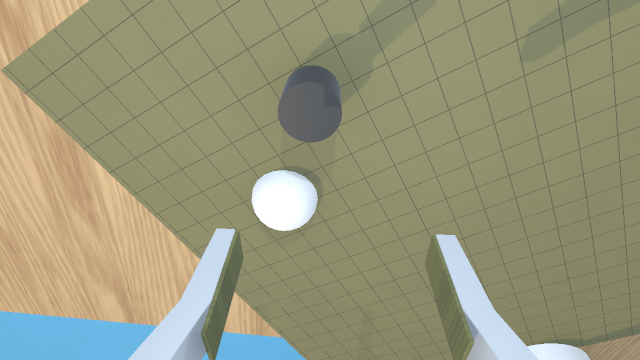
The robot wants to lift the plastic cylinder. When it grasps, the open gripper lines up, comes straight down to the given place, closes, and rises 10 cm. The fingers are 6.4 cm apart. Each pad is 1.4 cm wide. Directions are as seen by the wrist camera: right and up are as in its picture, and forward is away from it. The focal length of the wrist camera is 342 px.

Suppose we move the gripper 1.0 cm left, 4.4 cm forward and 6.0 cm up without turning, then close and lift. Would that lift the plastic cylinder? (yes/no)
yes

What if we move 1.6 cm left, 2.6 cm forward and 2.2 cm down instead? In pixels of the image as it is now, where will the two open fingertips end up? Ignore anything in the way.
(217, 284) and (370, 289)

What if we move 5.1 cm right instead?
(388, 244) and (576, 249)

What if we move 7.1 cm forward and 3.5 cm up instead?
(271, 156) and (387, 159)
